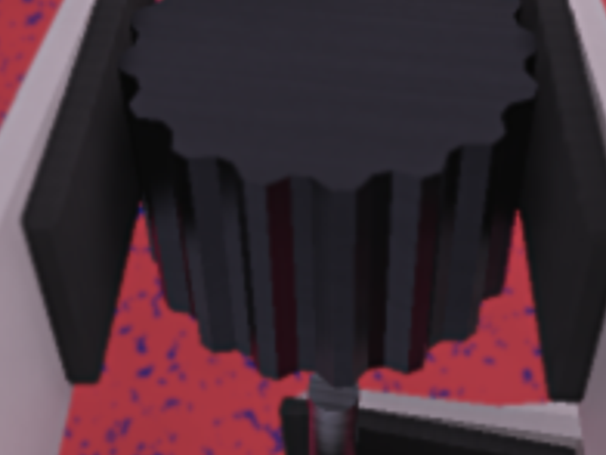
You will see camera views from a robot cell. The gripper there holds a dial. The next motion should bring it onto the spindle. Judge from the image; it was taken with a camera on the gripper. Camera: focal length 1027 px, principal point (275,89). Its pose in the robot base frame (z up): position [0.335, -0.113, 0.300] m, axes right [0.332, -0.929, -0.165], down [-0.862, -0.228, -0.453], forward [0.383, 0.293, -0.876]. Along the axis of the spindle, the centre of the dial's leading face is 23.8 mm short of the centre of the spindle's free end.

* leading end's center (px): (329,233)
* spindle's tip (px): (333,388)
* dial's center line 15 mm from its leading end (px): (328,105)
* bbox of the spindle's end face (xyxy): [307, 365, 359, 412]
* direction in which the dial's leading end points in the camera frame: [0.04, 0.77, 0.64]
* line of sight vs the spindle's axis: 31°
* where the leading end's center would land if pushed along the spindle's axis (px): (329,379)
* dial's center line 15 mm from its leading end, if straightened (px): (329,112)

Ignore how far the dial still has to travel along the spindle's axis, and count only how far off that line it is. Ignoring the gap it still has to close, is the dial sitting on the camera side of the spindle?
No

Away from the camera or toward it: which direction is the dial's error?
Away from the camera.

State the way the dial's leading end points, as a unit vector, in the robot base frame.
[-0.40, -0.02, -0.92]

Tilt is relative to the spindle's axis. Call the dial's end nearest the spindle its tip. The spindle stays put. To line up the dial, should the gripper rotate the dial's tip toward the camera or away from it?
Rotate the tip 3° away from the camera.

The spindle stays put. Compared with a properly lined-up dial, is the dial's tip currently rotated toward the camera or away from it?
The tip is rotated 3° toward the camera.

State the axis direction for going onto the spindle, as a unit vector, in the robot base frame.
[-0.36, 0.00, -0.93]

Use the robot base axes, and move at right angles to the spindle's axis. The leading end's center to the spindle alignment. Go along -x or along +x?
-x
